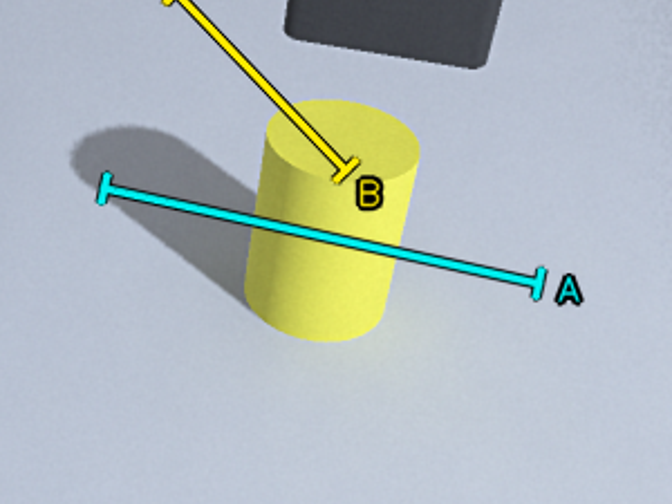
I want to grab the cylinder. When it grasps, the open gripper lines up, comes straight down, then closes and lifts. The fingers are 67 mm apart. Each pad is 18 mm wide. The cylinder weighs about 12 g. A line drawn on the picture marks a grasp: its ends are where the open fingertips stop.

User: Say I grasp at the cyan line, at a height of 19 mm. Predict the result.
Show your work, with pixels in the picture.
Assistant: Open fingertips: [104, 188] and [538, 283]
Way in: clear.
The fingers overlap it by 12 mm from their tips.
Width at the pads: 22 mm
Once gripped, the pads press on it about 5° from head-on.
Weight: about 12 g
Center of mass: [327, 220], 7 mm horizontally from the middle of where it's gripped
The pads can hold that.
Answer: It's held firmly, and lifts cleanly.
